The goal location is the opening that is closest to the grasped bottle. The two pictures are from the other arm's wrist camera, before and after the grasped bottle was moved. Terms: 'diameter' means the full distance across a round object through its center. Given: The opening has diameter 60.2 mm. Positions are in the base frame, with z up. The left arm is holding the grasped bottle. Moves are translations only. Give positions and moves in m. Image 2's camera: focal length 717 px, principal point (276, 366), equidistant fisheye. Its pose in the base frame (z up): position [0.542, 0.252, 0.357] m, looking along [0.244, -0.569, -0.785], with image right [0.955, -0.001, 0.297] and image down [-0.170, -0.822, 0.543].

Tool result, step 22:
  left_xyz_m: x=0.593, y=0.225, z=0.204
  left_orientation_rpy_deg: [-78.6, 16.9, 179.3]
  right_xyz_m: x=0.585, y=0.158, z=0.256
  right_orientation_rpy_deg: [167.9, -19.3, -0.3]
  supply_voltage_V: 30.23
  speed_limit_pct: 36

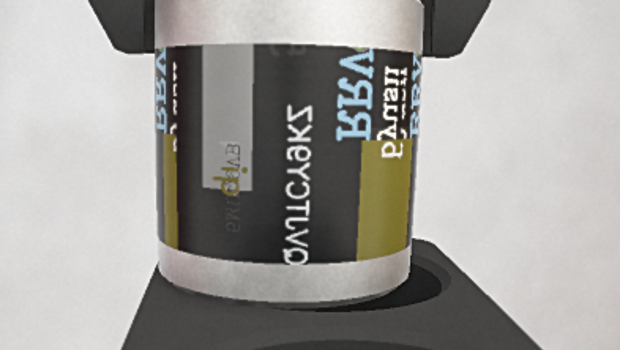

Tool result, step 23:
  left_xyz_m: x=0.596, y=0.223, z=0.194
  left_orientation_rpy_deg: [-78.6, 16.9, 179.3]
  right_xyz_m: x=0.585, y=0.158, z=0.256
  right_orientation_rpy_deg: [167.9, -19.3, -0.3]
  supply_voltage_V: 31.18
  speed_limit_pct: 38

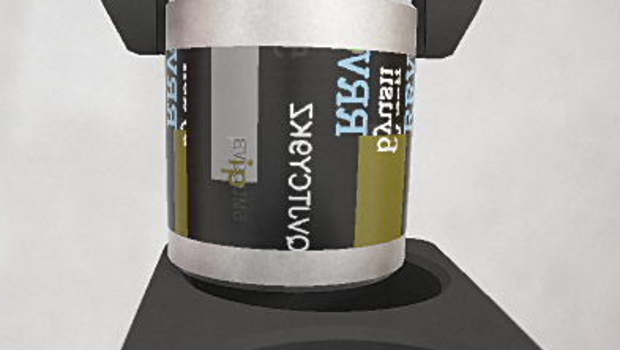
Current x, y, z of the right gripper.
x=0.585, y=0.158, z=0.256
